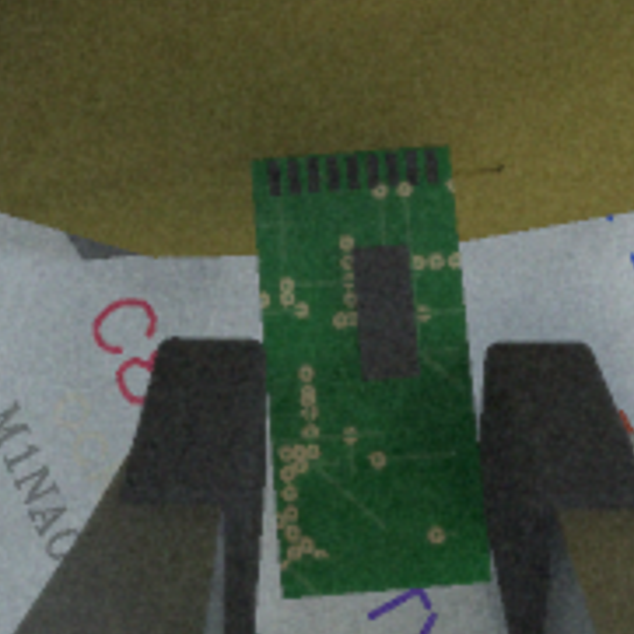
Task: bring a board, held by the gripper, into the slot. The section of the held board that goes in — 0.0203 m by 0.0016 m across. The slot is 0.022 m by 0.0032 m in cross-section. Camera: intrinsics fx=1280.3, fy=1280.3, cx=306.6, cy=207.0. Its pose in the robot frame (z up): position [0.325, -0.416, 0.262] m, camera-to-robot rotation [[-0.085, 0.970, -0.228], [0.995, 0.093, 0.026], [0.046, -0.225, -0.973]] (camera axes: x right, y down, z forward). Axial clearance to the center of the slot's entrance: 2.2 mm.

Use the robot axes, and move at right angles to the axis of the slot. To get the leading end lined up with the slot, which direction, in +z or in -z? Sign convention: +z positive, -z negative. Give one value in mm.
-23.4
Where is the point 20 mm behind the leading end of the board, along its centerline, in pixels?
(366, 349)
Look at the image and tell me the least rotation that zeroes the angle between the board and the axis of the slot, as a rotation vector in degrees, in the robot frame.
[1, -4, 2]
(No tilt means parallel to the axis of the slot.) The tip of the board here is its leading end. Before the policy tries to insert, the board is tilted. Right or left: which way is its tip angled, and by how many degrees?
Right, 2.4 degrees
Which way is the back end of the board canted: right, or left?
It's canted left.
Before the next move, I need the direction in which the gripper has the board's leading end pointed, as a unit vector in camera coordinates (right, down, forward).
[-0.08, -0.98, 0.16]
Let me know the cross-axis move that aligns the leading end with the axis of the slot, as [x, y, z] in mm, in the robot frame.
[-2.0, 9.7, -23.4]
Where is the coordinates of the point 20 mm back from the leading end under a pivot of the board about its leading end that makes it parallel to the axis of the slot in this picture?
(374, 347)
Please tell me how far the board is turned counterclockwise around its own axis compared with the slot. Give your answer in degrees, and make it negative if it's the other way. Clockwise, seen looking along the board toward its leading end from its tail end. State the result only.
2.9
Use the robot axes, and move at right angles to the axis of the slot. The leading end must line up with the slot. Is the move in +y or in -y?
+y
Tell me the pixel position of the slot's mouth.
(413, 178)
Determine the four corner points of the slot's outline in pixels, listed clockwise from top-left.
(323, 184), (504, 166), (499, 173), (322, 191)
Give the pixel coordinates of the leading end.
(349, 152)
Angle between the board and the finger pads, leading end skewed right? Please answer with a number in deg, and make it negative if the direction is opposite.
-5.2
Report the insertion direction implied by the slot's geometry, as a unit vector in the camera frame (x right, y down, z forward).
[-0.12, -0.97, 0.22]
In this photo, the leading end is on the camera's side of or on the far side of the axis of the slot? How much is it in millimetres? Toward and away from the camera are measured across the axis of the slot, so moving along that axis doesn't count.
24.5 mm to the camera's side
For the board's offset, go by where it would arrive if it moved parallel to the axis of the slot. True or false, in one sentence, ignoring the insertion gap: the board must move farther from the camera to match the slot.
True, it must move farther from the camera.
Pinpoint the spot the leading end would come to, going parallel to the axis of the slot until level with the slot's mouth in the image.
(346, 132)
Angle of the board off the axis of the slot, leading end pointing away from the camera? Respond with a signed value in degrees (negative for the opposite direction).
-3.3
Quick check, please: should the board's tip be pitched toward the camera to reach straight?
No
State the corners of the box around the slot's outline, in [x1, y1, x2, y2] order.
[322, 166, 504, 191]
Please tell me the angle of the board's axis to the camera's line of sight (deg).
78.6
